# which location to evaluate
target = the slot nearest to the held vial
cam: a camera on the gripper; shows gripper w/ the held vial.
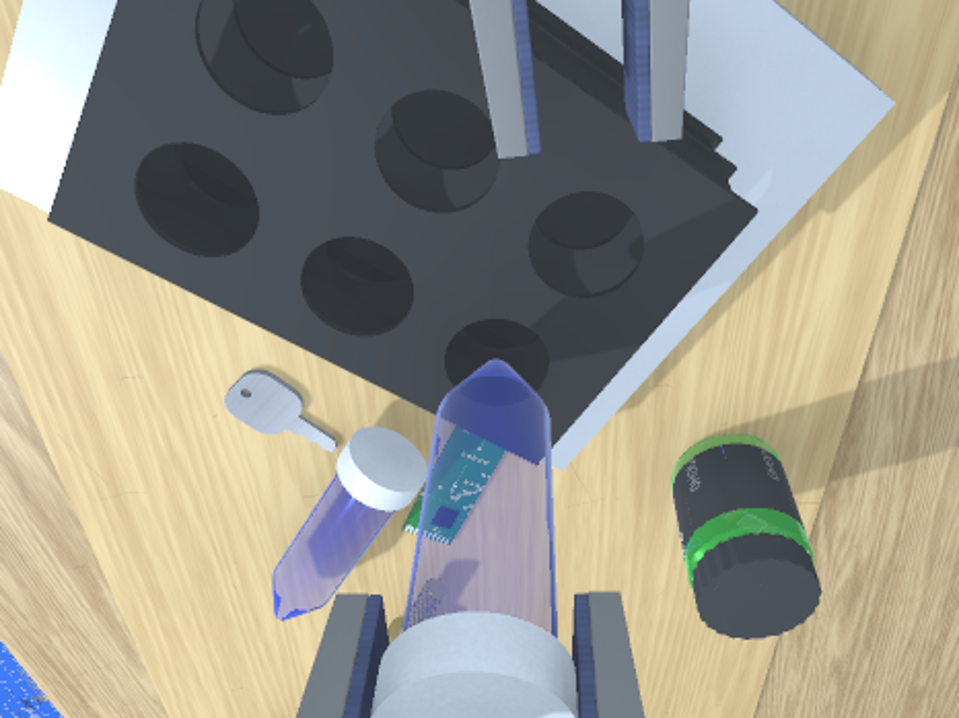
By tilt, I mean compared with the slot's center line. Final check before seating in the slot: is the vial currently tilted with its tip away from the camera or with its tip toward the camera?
It is tilted with its tip 3° away from the camera.
